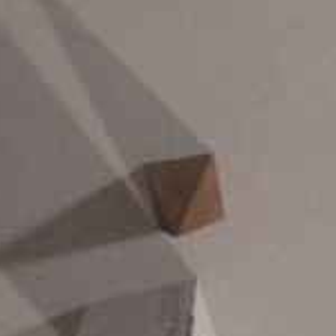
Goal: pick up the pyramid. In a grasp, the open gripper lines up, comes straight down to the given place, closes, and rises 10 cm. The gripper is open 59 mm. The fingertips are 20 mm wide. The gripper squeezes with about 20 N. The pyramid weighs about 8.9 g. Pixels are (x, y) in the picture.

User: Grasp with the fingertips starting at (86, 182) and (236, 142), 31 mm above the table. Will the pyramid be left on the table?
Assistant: Yes.
